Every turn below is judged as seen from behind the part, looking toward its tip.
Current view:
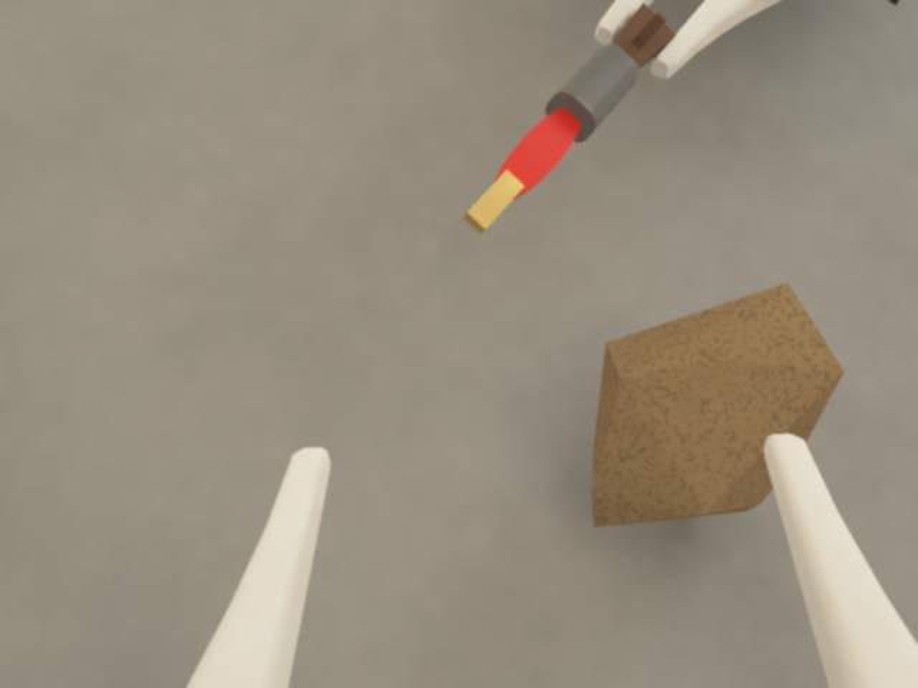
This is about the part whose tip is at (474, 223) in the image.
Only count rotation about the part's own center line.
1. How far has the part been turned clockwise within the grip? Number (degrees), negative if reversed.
-17
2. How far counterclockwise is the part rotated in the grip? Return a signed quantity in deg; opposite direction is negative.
+17
